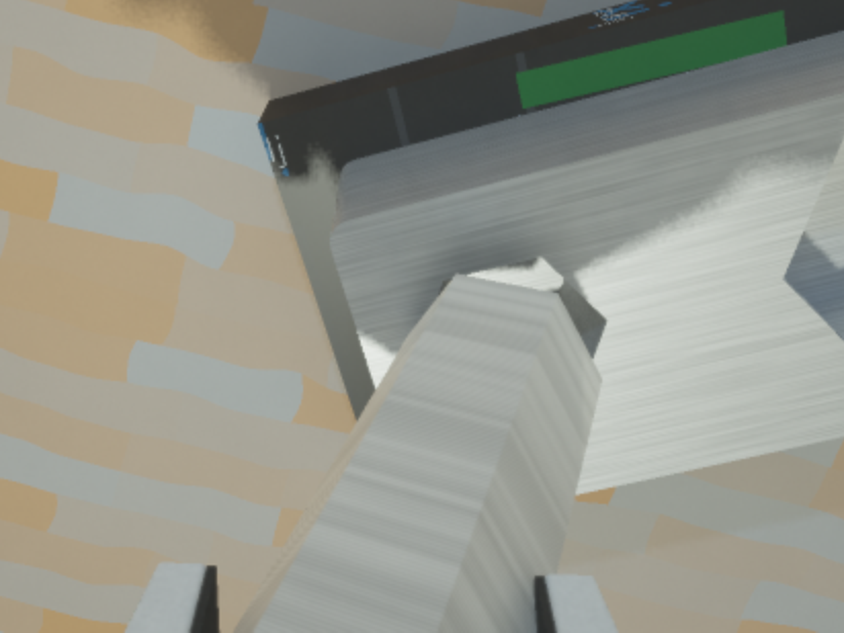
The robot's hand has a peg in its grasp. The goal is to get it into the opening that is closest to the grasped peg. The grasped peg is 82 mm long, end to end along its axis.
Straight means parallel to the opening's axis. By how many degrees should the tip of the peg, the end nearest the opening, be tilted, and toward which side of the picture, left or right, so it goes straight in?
21° to the left
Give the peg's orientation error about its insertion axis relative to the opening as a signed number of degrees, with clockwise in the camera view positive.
17°
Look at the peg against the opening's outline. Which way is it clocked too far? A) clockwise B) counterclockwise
A
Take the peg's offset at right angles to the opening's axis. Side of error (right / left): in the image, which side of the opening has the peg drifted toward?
Left
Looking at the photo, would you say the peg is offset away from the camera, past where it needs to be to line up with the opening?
No
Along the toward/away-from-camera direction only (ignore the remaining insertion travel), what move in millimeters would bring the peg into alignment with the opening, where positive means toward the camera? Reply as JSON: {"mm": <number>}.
{"mm": -4}
